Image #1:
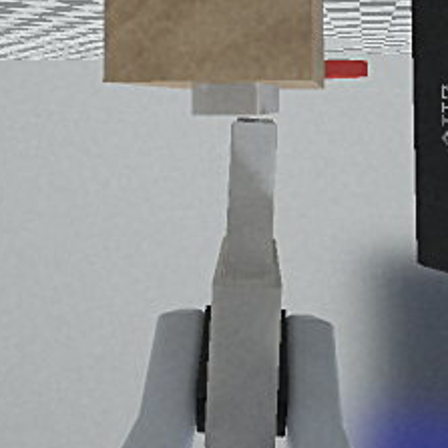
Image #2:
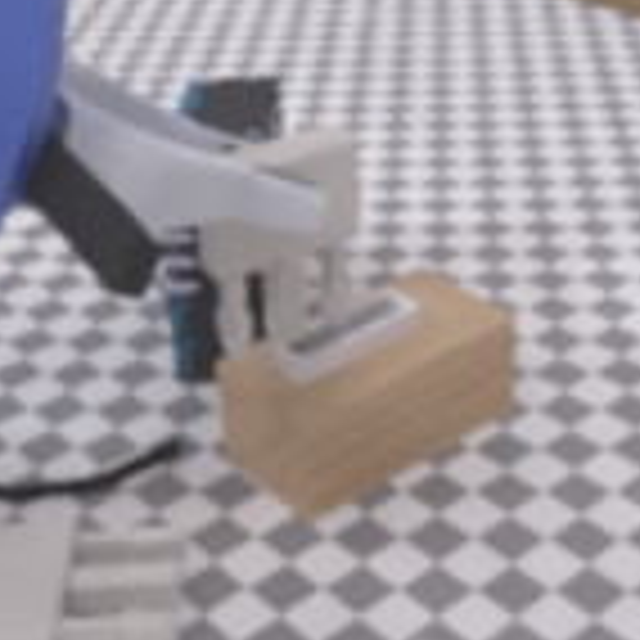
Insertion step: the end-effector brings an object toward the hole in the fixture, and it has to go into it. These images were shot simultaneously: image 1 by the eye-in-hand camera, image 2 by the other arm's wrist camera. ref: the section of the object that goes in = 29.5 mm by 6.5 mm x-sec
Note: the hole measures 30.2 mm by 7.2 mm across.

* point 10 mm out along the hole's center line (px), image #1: (241, 169)
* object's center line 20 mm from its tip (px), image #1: (249, 246)

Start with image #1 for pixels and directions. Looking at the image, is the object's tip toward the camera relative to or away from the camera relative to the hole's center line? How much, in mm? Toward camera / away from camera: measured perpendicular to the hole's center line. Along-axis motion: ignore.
13.2 mm toward

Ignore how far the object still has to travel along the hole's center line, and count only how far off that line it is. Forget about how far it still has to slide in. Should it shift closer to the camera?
No
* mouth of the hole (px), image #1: (241, 113)
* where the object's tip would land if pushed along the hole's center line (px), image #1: (254, 115)

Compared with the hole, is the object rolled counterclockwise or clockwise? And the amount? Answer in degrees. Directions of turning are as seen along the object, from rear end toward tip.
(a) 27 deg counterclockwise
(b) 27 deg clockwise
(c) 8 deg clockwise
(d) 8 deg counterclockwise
c

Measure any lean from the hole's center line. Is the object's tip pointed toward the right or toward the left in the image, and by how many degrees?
Toward the right, 3°

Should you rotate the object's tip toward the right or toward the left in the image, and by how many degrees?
Toward the left, 3°

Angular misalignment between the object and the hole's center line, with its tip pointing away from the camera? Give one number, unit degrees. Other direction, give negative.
0

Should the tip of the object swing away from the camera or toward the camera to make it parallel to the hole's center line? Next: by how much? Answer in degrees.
0 deg
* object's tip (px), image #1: (254, 120)
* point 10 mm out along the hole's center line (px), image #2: (344, 284)
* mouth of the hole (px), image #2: (346, 324)
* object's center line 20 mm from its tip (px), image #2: (282, 255)
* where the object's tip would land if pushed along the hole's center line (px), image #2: (287, 338)
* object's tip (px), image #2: (286, 335)
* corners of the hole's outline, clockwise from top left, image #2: (279, 344), (388, 293), (409, 306), (300, 358)

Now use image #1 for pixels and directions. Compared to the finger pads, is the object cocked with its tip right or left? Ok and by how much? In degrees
0 deg
